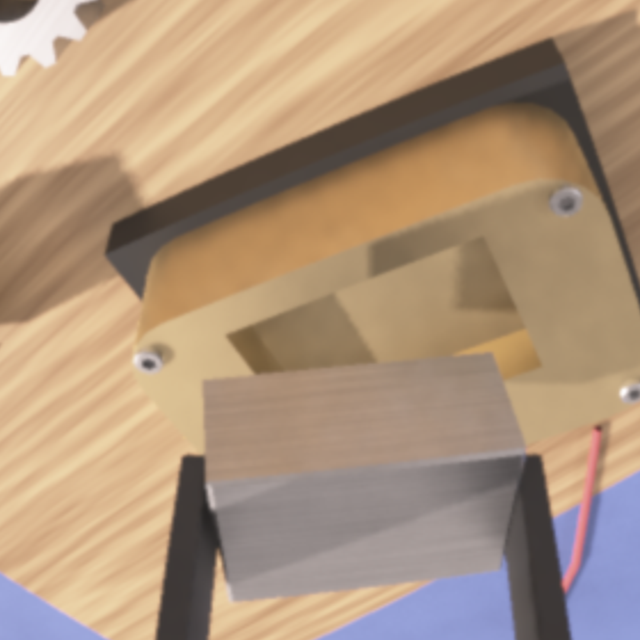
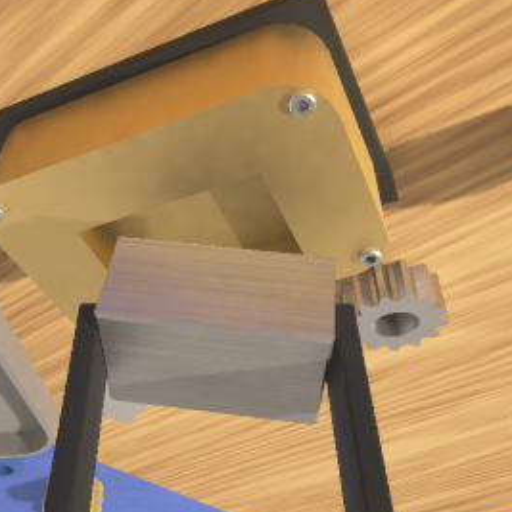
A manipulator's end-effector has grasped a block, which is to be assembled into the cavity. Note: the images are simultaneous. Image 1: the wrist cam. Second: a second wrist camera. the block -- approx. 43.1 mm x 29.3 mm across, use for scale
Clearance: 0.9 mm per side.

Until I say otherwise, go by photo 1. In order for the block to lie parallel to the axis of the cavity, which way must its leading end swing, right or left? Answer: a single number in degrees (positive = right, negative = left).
+5.8
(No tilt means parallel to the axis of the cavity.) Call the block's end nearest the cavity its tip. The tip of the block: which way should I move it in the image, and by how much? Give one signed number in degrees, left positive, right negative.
-5.8°
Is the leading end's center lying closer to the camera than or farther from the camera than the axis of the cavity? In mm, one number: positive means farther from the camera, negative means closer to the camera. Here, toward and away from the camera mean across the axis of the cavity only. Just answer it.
+2.4
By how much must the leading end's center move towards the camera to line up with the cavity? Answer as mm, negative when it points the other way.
+2.4
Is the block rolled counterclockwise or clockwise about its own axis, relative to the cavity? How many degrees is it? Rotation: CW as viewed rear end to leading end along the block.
clockwise, 24.9°
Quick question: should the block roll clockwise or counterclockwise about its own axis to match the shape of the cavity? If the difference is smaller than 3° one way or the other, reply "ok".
counterclockwise
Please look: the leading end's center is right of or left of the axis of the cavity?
left
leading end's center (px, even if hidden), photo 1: (349, 430)
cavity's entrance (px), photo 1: (388, 351)
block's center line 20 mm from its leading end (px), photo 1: (368, 531)
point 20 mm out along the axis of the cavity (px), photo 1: (397, 442)
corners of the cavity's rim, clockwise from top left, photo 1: (224, 335), (483, 235), (542, 366), (310, 446)
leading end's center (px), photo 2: (224, 291)
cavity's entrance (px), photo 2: (195, 250)
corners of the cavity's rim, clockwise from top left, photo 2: (76, 232), (260, 173), (310, 267), (142, 312)
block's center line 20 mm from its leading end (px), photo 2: (212, 371)
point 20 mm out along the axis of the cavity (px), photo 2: (190, 318)
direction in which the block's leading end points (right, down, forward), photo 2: [0.14, -0.70, 0.70]
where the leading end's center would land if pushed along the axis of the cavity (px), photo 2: (226, 242)
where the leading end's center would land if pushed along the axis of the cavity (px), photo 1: (346, 364)
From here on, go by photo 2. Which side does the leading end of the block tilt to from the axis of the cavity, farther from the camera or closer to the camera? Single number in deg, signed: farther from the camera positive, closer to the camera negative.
-1.1
